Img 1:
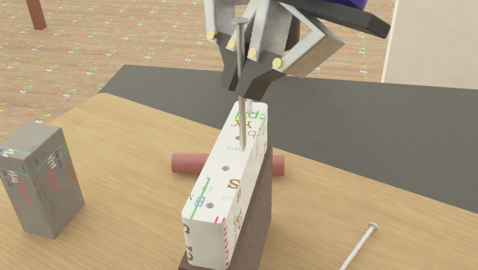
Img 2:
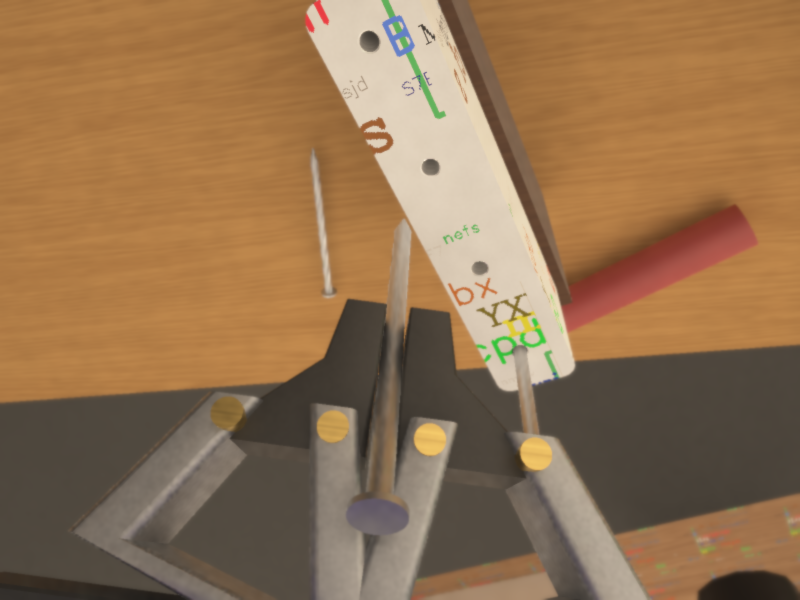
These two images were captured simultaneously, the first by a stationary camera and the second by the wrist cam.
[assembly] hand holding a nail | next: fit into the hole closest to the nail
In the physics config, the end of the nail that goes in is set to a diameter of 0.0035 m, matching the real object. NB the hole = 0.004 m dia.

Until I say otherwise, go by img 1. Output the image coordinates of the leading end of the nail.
(243, 152)
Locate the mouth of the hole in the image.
(225, 168)
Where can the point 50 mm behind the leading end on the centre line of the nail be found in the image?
(241, 66)
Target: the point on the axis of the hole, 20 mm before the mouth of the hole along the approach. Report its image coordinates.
(224, 138)
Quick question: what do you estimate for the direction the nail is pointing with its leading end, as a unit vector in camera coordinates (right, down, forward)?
[0.02, 0.84, 0.55]
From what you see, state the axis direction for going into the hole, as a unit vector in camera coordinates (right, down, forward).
[0.02, 0.82, 0.57]
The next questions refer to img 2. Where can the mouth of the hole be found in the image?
(430, 167)
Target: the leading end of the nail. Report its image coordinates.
(404, 219)
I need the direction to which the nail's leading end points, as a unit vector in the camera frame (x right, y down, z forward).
[0.05, -0.61, 0.79]
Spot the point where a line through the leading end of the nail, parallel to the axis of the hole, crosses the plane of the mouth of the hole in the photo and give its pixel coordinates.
(406, 202)
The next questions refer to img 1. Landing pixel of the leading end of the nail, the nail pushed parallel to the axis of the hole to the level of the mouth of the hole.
(243, 164)
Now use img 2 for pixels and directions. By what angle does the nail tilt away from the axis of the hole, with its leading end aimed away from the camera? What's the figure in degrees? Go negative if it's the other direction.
-1
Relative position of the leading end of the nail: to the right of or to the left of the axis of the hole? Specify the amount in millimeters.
Left, 4.7 mm
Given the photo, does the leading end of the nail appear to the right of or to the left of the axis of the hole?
Left
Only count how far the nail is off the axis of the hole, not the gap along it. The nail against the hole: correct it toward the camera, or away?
toward the camera
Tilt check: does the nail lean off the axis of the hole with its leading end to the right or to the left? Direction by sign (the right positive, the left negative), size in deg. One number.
-1
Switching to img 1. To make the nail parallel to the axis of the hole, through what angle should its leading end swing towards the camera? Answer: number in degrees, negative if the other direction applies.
-2
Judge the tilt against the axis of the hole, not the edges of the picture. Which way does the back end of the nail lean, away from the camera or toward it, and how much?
Away from the camera, 2 degrees.
